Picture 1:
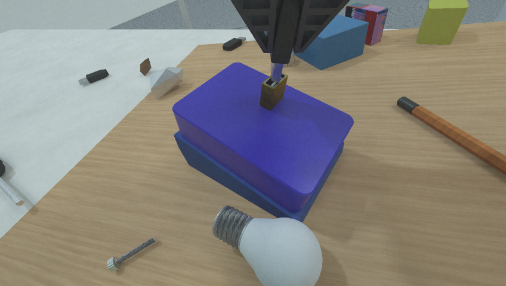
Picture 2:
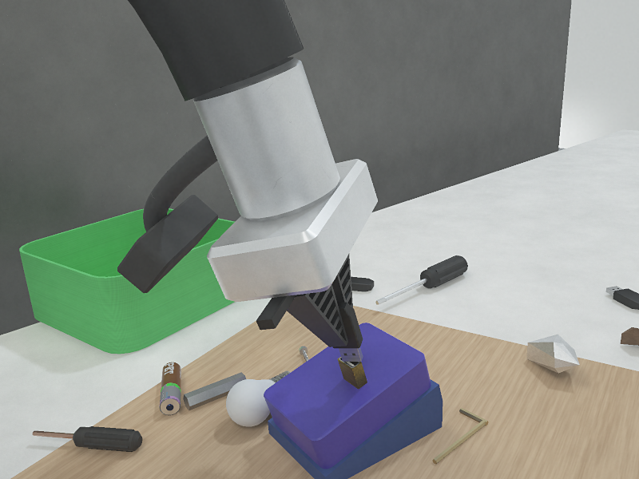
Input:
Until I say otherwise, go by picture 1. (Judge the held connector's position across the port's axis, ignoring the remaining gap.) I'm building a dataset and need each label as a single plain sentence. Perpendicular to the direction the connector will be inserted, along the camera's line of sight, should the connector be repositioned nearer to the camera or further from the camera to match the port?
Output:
It should be repositioned nearer to the camera.
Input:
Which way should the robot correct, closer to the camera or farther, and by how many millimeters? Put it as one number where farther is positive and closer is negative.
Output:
-2 mm
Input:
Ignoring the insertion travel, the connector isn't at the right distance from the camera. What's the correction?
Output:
Bring it closer to the camera.
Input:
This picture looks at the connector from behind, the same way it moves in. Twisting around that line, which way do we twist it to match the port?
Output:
Clockwise.
